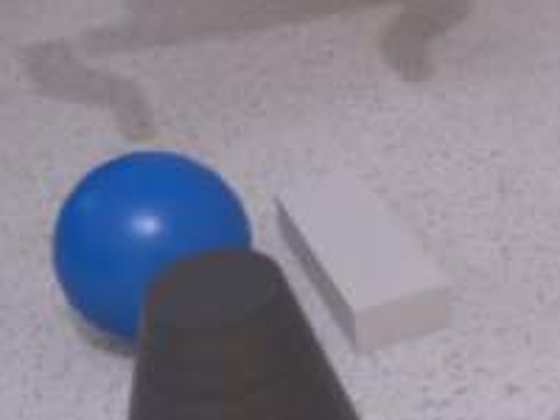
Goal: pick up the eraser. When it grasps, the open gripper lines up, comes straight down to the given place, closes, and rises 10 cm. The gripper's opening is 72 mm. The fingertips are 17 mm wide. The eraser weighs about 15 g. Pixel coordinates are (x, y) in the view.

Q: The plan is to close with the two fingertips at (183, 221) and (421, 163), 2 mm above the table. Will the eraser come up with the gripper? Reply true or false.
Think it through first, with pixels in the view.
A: Way in: clear.
Between the pads: nothing. They close 6 mm to the side of it.
Answer: false
